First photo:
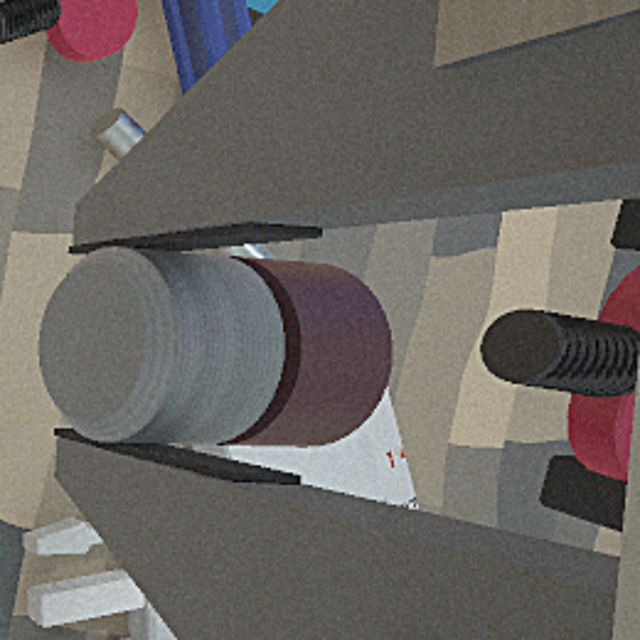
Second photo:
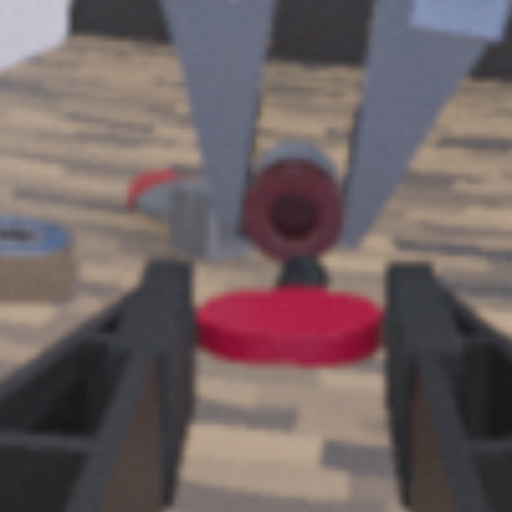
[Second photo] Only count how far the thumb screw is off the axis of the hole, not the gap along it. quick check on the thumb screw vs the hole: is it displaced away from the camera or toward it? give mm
away from the camera, 1 mm
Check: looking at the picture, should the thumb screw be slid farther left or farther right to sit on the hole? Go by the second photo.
Farther left
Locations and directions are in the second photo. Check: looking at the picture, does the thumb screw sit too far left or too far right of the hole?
Too far right
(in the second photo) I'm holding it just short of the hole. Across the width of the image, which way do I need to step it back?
To the left.
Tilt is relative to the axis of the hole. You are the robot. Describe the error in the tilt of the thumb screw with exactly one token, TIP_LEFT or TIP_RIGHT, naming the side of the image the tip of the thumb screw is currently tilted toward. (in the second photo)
TIP_RIGHT
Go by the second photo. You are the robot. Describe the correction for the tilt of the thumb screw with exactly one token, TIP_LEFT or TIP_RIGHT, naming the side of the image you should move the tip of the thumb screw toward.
TIP_LEFT
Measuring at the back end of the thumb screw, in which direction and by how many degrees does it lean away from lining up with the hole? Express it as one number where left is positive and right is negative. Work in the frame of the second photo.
+5°
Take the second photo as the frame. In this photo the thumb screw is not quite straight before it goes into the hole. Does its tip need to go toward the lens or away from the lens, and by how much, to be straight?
Toward the lens, 2°
